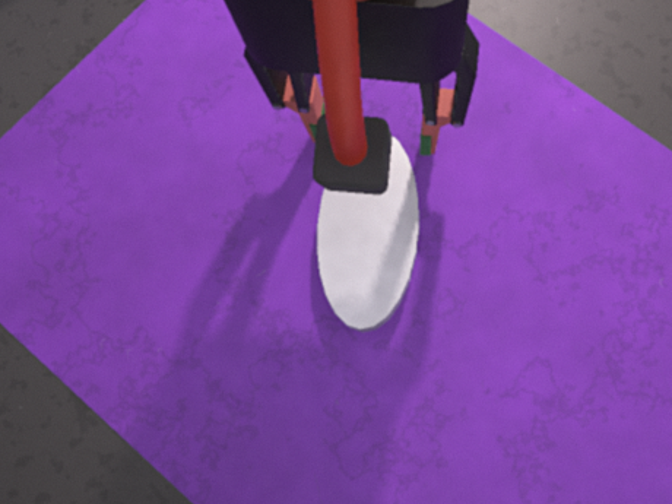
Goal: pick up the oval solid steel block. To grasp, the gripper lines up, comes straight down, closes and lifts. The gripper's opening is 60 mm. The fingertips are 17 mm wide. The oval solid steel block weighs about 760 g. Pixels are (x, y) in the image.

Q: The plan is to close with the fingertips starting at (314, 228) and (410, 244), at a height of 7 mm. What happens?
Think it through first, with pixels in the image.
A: Way in: a finger hits the oval solid steel block at (414, 226).
Answer: A finger hits the oval solid steel block on the way in.
